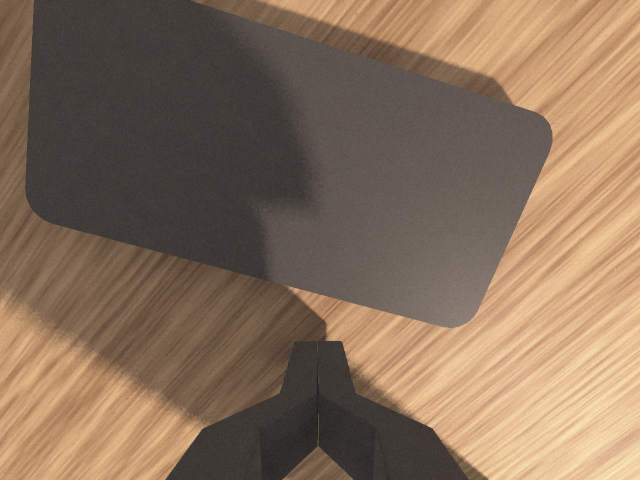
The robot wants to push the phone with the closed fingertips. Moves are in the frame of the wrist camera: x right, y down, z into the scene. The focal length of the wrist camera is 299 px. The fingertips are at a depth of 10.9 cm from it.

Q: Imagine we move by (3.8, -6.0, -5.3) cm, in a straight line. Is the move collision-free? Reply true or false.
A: true
